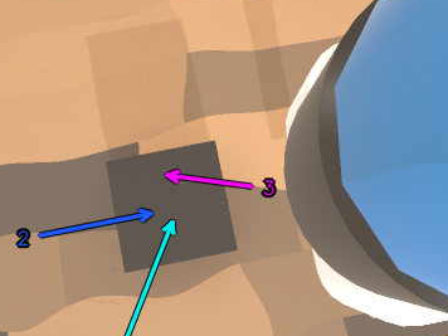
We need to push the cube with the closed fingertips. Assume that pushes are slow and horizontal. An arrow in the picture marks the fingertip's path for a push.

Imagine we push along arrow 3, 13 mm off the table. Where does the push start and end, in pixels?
From [251, 186] to [167, 175]

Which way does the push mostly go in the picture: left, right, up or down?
left

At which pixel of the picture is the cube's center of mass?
[174, 209]

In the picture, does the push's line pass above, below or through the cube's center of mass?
Above it

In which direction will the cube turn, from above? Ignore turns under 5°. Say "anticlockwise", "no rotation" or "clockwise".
anticlockwise
